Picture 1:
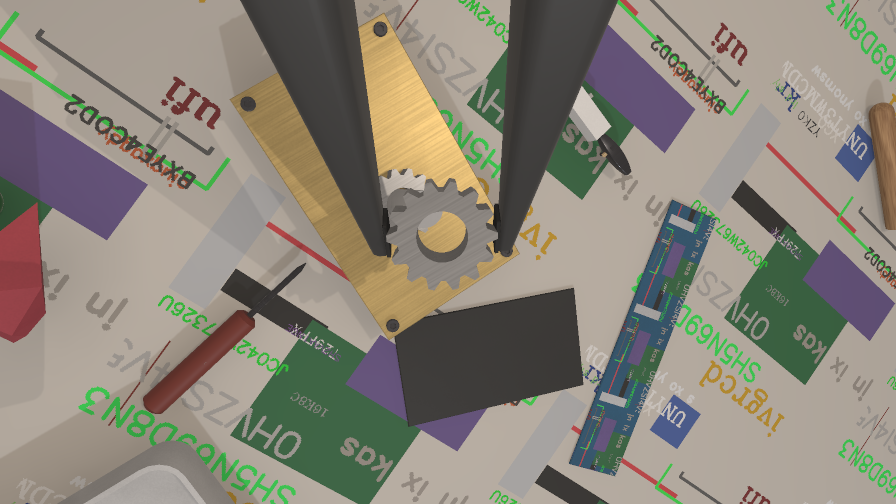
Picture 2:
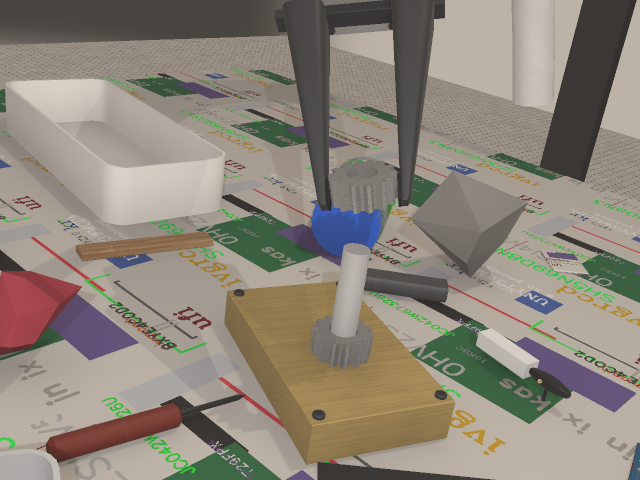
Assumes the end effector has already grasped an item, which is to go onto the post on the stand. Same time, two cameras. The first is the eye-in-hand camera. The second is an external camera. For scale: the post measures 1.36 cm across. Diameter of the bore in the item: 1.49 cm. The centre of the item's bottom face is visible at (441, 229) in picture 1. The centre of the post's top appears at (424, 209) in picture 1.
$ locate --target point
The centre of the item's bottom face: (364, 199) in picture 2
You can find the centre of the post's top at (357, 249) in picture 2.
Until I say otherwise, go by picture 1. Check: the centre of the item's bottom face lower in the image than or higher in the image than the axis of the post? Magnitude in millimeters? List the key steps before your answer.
Leading end at (441, 229), post at (424, 209)
Gap along the axis ≈ 28.5 mm
Pushed straight on, it lands at (423, 222)
Its miss has a component of 13.7 px toward the bottom of the picture
Scale that way ≈ 2.78 px/mm
Offset = 13.7 / 2.78 = 4.9 mm
=> lower, 4.9 mm
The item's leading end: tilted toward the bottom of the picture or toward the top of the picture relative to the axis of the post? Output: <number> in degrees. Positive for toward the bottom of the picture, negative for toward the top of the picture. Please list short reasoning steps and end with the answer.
Leading end at (441, 229)
10 mm back along its center line: (442, 235)
If it were straight, that would be at (449, 231)
The difference has a component of 3.2 px toward the bottom of the picture
At about 3.4 px/mm, that's 3.2 / 3.4 = 0.9 mm
Its tail end leans asin(0.9 / 10) = 5° that way, so its leading end points toward the top of the picture
=> -5
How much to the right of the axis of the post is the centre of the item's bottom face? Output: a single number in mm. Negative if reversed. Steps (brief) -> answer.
Leading end at (441, 229), post at (424, 209)
Gap along the axis ≈ 28.5 mm
Pushed straight on, it lands at (423, 222)
Its miss has a component of 0.9 px to the left
Scale that way ≈ 2.72 px/mm
Offset = 0.9 / 2.72 = 0.3 mm
=> -0.3
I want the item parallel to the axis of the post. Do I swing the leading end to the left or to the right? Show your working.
Leading end at (441, 229)
10 mm back along its center line: (442, 235)
If it were straight, that would be at (449, 231)
The difference has a component of 7.3 px to the left
At about 3.31 px/mm, that's 7.3 / 3.31 = 2.2 mm
Its tail end leans asin(2.2 / 10) = 13° that way, so its leading end points to the right
=> left
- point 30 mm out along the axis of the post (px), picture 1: (443, 213)
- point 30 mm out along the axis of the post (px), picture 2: (366, 192)
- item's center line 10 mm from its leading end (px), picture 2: (362, 179)
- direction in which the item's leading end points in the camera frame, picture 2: [0.10, 0.88, 0.46]
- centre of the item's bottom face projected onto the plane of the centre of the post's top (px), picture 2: (355, 252)
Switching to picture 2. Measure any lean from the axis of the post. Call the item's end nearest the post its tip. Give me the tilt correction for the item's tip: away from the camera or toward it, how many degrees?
Toward the camera, 5°
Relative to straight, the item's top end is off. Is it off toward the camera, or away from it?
toward
